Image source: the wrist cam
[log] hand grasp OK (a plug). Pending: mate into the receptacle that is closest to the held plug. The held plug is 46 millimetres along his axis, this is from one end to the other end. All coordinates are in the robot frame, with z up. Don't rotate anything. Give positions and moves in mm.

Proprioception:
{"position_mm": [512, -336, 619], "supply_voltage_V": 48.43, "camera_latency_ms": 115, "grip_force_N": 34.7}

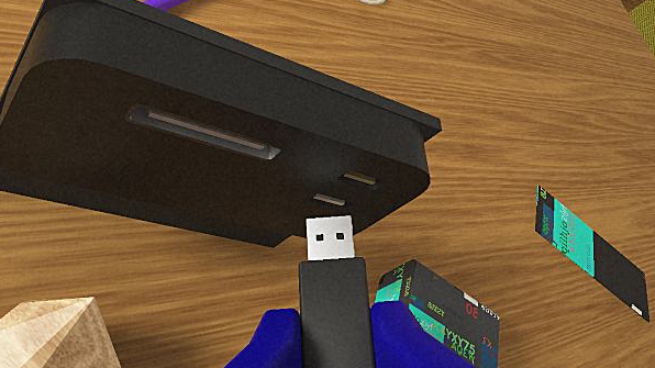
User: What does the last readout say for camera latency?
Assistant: 115 ms
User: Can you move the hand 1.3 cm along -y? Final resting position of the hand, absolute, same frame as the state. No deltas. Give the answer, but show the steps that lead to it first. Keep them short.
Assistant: Now at [512, -336, 619]
Move by [0, -13, 0]
x: 512 + 0 = 512
y: -336 - 13 = -349
z: 619 + 0 = 619
Final answer: [512, -349, 619]
